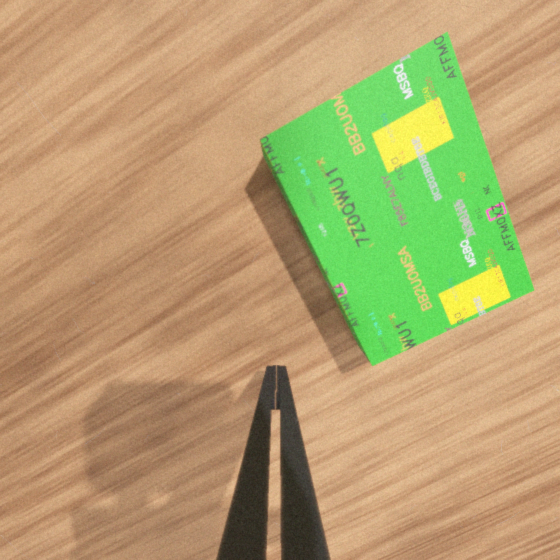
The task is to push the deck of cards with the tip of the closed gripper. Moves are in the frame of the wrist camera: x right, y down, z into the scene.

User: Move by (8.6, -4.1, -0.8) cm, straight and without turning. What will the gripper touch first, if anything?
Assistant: The deck of cards

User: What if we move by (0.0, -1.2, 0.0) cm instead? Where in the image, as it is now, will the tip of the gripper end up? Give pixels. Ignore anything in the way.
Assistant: (276, 342)

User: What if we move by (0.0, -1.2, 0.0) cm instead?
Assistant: (276, 342)

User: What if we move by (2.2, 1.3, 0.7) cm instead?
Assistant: (324, 391)

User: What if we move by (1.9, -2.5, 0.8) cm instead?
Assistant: (318, 310)

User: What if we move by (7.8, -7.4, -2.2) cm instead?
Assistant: (501, 179)
